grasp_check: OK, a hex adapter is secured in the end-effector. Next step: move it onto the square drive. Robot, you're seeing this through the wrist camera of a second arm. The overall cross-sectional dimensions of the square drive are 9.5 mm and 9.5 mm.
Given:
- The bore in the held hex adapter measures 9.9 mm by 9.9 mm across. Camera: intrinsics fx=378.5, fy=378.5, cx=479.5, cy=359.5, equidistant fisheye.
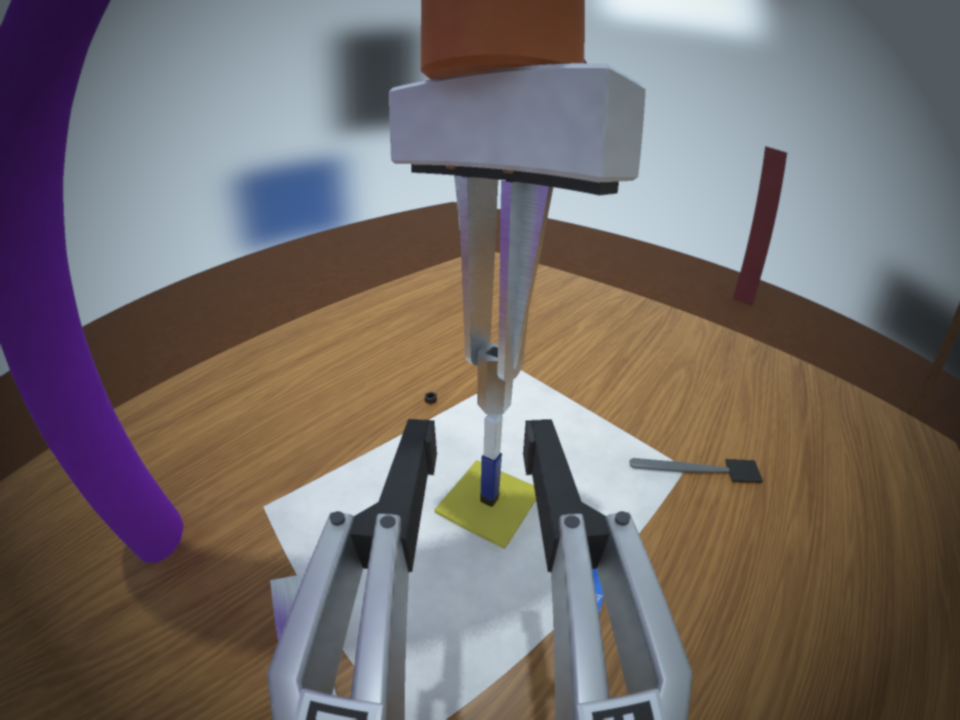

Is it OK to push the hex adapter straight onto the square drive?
Yes. It's lined up and straight, so push it straight on.

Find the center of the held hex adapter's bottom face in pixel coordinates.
(494, 405)

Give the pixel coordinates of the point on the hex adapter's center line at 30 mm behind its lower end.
(496, 366)

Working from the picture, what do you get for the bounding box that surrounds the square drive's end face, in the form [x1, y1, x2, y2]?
[485, 410, 501, 420]

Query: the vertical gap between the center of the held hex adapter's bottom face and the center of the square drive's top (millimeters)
8.9 mm

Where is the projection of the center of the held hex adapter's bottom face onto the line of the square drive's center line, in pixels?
(494, 405)

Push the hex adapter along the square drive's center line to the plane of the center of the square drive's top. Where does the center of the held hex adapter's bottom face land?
(493, 415)
